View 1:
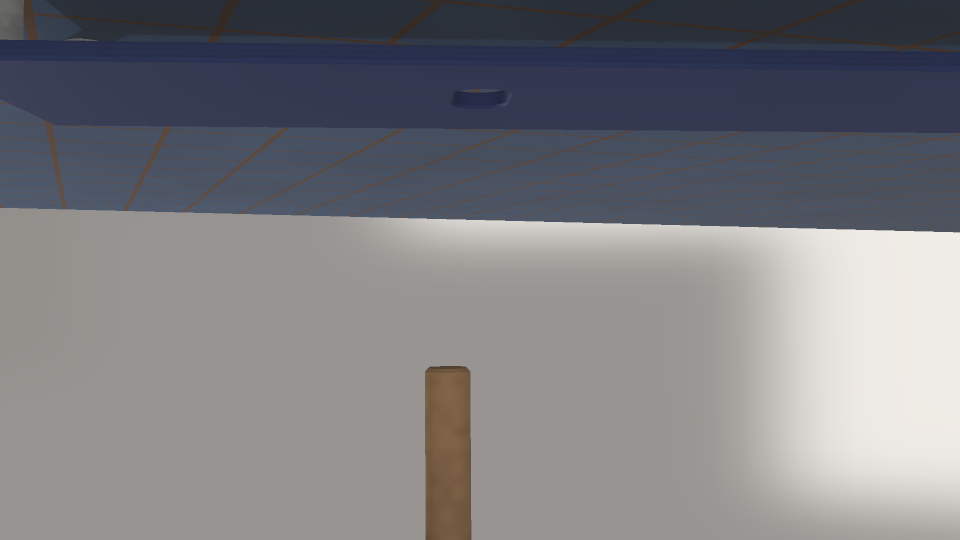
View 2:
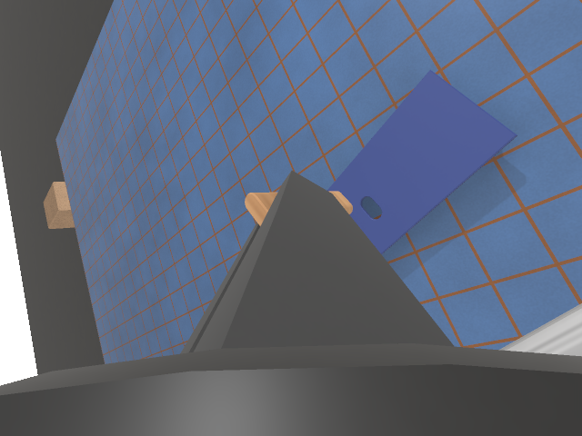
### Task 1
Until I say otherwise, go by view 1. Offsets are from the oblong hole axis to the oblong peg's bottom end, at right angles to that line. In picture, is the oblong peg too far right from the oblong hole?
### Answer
No

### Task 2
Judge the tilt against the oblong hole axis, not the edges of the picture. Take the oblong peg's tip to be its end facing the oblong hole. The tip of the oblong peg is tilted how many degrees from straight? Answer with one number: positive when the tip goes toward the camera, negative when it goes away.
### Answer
-2°

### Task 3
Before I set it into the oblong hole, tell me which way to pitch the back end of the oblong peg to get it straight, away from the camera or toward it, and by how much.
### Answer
Away from the camera by 2°

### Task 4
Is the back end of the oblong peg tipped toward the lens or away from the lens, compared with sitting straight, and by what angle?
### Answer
Toward the lens, 2°
